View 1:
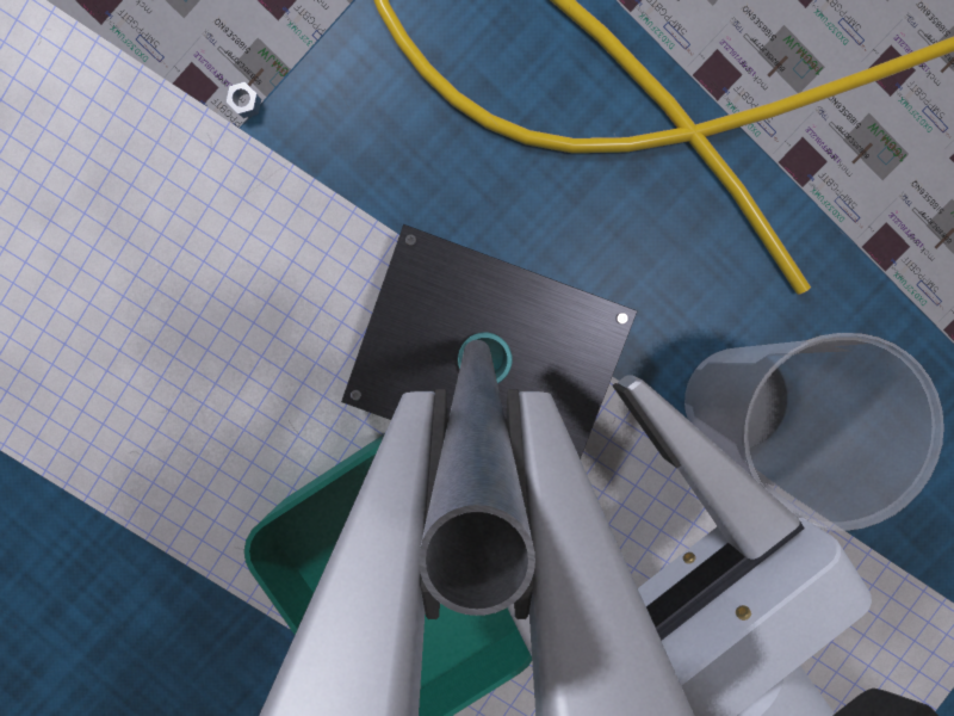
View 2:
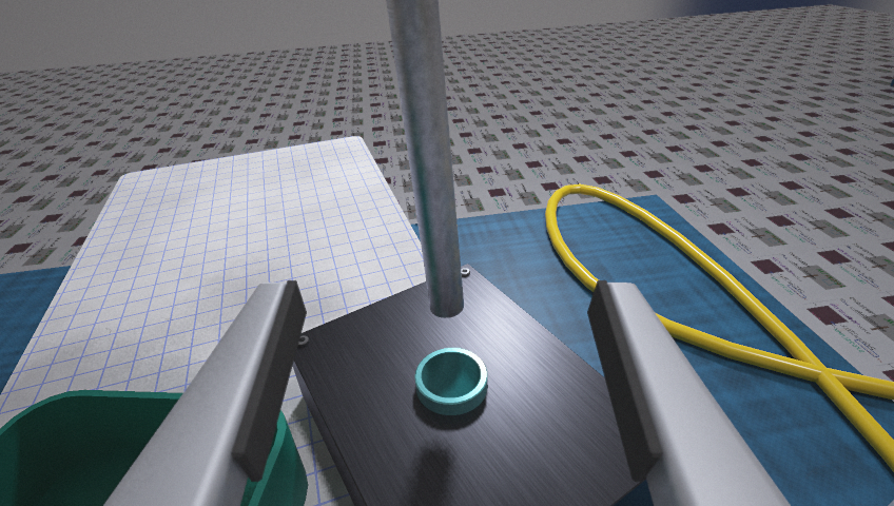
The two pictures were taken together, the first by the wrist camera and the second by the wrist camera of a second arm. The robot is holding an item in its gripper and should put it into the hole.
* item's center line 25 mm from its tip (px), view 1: (476, 361)
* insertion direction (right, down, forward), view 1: [-0.01, -0.07, 1.00]
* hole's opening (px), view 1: (485, 359)
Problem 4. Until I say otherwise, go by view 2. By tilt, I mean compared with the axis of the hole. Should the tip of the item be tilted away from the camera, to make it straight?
No
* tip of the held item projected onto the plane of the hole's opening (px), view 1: (476, 349)
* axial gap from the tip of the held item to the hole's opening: 23.5 mm
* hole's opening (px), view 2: (451, 373)
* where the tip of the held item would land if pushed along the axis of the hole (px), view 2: (450, 360)
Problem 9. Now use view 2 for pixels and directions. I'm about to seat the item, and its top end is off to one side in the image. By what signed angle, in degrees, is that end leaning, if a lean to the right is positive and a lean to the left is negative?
-2°
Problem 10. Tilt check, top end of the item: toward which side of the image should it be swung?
Right
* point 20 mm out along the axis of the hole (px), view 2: (448, 327)
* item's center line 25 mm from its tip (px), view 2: (439, 238)
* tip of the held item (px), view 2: (446, 306)
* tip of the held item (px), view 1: (476, 353)
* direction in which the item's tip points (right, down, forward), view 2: [0.08, 0.80, 0.59]
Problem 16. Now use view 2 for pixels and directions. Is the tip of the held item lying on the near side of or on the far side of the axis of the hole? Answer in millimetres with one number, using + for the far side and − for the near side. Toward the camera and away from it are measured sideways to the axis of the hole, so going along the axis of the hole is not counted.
5.8
